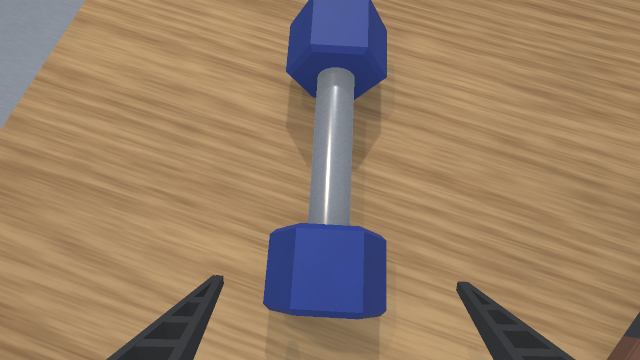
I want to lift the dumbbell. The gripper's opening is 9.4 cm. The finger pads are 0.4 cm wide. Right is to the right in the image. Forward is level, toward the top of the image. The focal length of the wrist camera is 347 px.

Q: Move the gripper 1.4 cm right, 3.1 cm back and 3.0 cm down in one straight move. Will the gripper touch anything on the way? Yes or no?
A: No
